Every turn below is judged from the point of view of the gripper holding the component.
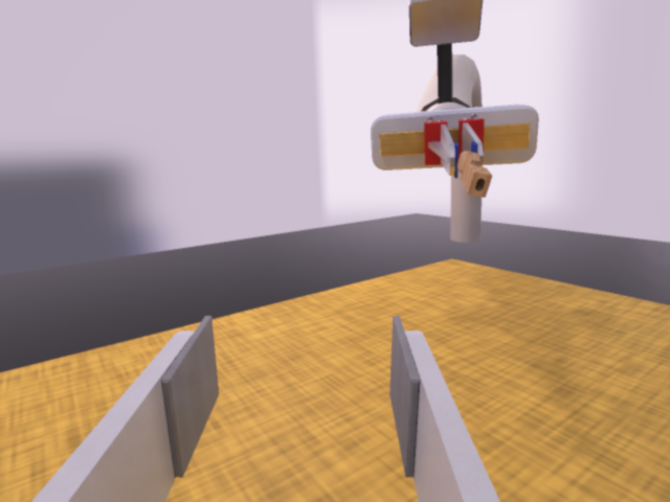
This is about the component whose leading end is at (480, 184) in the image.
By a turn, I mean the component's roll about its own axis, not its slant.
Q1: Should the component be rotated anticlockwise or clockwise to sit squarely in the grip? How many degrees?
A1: clockwise, 14.7 degrees
